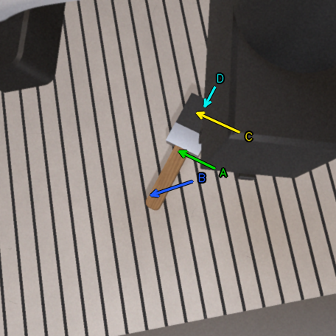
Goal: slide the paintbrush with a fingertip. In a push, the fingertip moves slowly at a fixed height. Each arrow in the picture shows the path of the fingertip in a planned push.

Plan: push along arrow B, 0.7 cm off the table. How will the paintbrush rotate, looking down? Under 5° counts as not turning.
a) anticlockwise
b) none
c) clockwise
c
